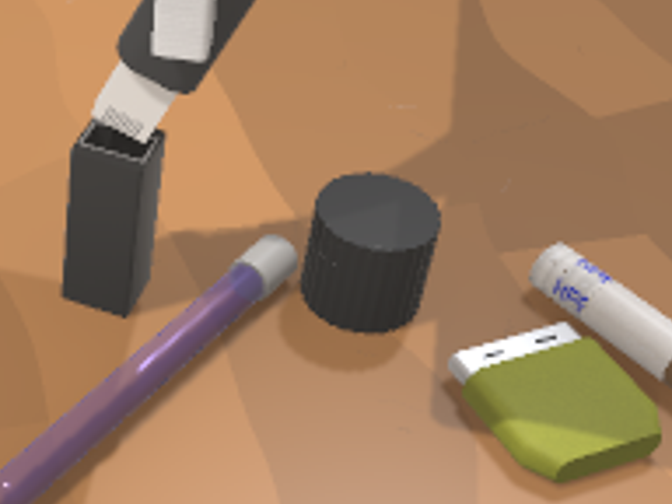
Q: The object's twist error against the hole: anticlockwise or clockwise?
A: The twist error is anticlockwise.
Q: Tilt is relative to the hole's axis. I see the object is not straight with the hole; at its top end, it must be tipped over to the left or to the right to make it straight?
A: It must be tipped to the left.
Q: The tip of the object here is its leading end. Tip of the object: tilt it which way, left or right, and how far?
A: 23° to the right
